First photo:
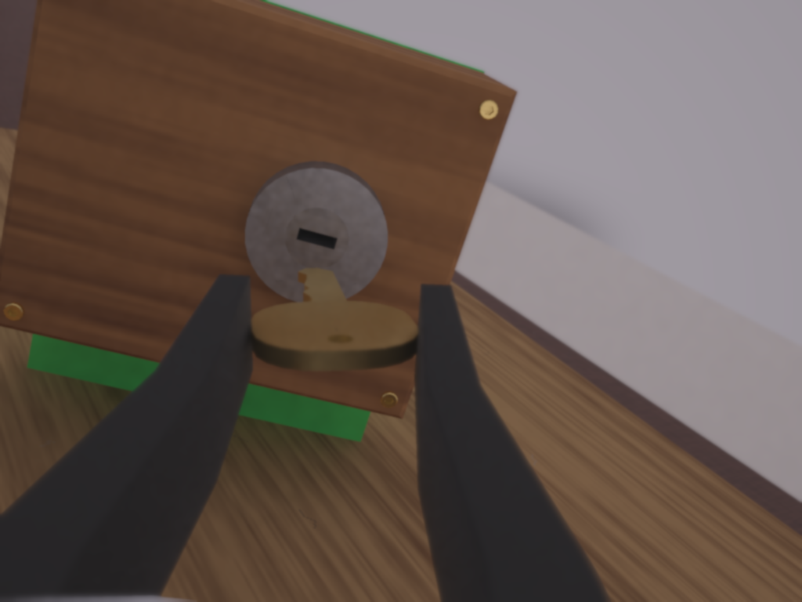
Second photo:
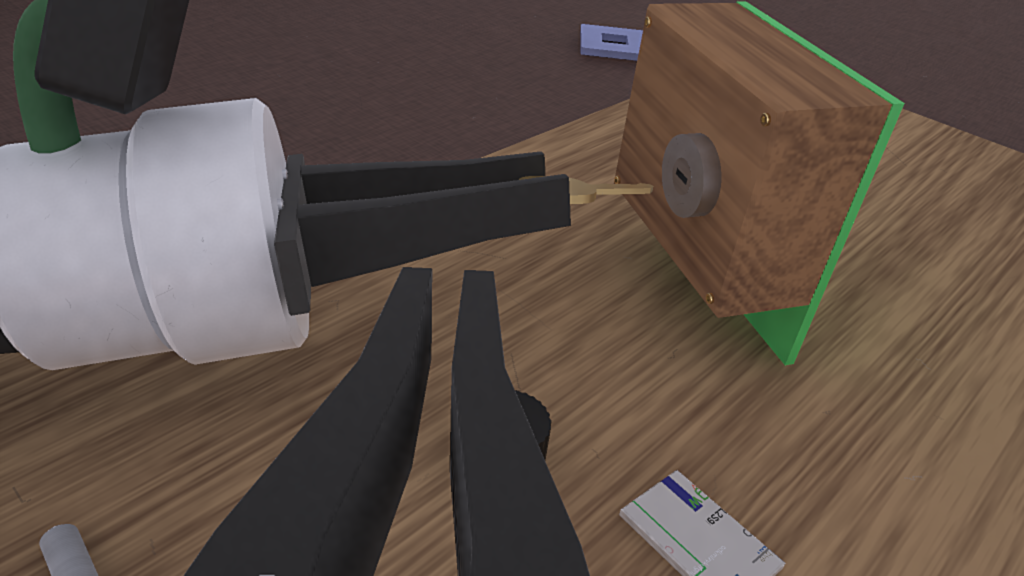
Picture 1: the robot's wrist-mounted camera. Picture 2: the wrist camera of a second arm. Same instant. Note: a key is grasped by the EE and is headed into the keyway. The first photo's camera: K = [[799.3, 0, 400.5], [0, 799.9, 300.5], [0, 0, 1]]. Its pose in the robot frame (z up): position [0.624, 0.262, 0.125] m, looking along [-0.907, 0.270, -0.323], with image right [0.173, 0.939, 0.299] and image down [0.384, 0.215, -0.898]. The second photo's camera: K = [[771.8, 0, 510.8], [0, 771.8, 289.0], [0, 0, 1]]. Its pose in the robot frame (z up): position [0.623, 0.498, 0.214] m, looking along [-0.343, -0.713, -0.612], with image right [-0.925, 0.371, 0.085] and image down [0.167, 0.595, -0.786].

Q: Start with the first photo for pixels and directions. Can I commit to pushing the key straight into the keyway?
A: Not yet. Tilt the key's back end 6° left and 6° to the far side, pivoting on its leading end. Roll it 15° clockwise, as seen from its back end. Move the key 0.9 mm right and 3.8 mm to the near side. Then push it straight in.
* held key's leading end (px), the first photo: (311, 272)
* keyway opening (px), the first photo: (317, 238)
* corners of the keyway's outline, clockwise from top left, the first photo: (299, 227), (337, 238), (334, 249), (296, 239)
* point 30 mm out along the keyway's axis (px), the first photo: (316, 286)
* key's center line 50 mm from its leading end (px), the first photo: (342, 353)
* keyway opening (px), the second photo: (681, 176)
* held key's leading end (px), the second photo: (651, 187)
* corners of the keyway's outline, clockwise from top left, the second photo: (677, 167), (687, 178), (686, 185), (675, 173)
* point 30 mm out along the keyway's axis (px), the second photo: (608, 182)
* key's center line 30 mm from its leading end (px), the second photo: (581, 189)
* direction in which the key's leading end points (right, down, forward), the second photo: [0.91, -0.07, 0.40]
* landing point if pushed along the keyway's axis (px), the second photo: (679, 185)
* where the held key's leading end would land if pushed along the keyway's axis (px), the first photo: (312, 255)
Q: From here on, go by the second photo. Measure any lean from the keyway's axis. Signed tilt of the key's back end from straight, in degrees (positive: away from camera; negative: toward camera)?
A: -7°
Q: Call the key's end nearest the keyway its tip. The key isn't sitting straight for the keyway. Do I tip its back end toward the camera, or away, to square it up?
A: Away
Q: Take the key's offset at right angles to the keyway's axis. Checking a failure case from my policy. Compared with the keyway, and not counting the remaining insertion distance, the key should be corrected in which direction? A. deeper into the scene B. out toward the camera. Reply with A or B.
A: B
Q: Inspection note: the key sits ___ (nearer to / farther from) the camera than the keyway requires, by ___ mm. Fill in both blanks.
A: Farther from, 2.1 mm
